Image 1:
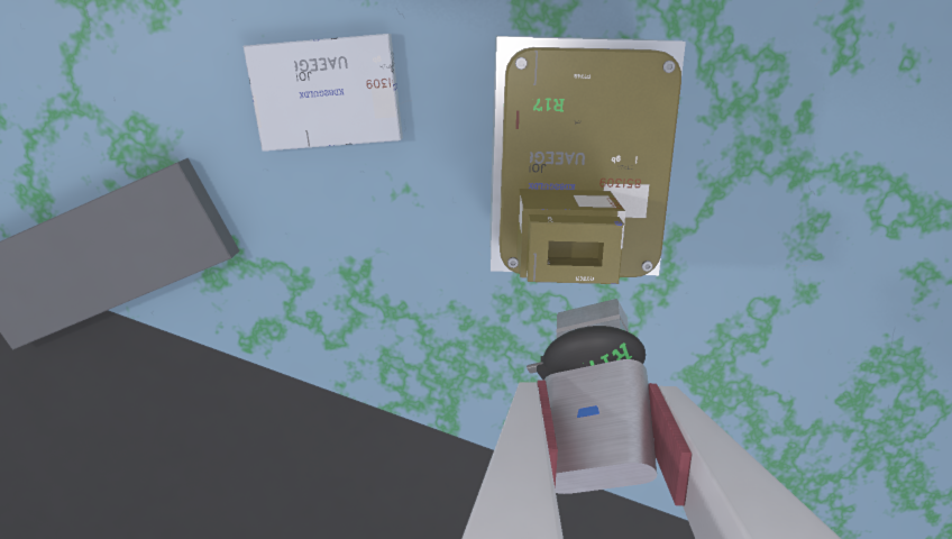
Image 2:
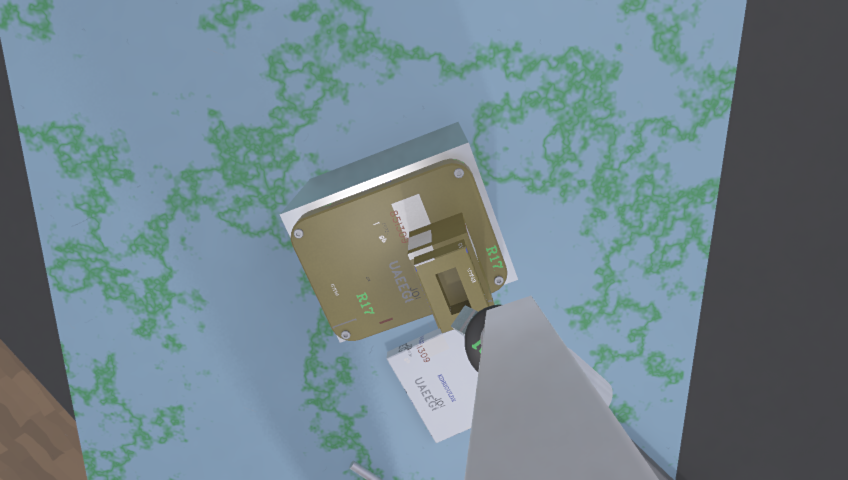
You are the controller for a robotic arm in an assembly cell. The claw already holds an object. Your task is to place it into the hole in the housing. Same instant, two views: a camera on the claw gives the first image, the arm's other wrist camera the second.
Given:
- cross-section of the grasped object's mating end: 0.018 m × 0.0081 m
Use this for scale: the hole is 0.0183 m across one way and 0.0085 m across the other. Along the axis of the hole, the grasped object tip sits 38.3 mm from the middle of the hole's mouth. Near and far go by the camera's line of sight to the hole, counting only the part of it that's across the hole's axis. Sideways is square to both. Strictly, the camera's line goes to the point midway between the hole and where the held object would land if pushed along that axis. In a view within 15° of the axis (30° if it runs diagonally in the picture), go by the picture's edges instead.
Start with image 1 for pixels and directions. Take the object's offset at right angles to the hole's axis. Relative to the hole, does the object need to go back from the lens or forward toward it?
Forward toward the lens, 5.1 mm.

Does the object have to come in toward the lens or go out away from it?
in
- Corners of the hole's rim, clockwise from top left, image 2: (435, 274), (455, 267), (471, 308), (451, 315)
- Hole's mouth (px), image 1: (575, 253)
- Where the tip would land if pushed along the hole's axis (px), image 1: (575, 269)
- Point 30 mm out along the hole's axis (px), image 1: (587, 285)
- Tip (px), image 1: (591, 313)

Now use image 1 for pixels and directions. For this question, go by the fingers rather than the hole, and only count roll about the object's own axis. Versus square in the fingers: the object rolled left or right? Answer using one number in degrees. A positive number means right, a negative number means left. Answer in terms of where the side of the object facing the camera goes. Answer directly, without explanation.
-28
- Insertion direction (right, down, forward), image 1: [0.02, -0.33, 0.94]
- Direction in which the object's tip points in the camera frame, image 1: [0.09, -0.74, 0.67]

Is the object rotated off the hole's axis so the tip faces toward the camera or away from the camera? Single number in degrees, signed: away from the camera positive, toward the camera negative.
-25

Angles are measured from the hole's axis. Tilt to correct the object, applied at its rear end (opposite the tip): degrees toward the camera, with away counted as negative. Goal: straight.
25°

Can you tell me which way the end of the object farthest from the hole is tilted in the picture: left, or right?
Left

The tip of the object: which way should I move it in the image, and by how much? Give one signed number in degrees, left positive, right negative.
14°
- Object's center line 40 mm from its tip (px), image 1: (596, 441)
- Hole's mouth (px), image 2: (453, 291)
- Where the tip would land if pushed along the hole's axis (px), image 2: (466, 285)
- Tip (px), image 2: (474, 329)

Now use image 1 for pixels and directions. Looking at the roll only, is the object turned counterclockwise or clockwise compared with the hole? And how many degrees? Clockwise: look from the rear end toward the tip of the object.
Counterclockwise, 27°

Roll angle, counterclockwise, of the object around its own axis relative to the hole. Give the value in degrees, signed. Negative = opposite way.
27
